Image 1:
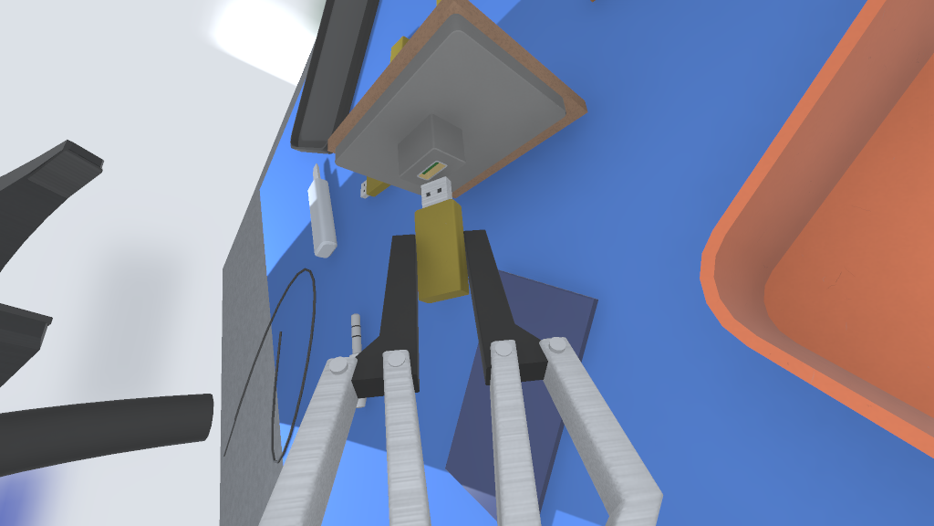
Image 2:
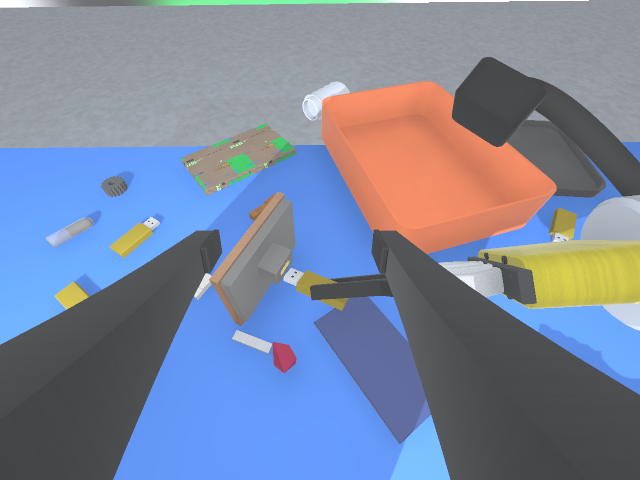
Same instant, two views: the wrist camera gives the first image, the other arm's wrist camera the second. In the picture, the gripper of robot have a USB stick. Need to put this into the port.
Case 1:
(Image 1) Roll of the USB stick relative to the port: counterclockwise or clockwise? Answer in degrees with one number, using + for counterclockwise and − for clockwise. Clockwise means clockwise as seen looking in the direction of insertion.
-20.5
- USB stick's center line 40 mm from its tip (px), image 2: (335, 294)
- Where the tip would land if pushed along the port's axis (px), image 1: (435, 176)
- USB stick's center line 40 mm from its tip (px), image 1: (442, 273)
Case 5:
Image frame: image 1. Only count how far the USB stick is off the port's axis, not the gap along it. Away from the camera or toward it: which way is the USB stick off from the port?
away
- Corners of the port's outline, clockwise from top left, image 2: (288, 259), (289, 262), (281, 275), (280, 272)
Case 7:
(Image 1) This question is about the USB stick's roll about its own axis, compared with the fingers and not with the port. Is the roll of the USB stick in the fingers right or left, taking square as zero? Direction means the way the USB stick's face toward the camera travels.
Left
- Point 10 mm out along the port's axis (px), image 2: (296, 272)
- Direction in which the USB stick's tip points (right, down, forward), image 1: [-0.09, -0.93, 0.35]
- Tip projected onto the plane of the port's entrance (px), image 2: (283, 272)
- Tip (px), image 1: (435, 182)
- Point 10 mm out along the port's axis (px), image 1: (433, 192)
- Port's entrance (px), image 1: (431, 170)
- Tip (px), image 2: (287, 274)
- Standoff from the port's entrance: 3.0 mm
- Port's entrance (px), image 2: (285, 267)
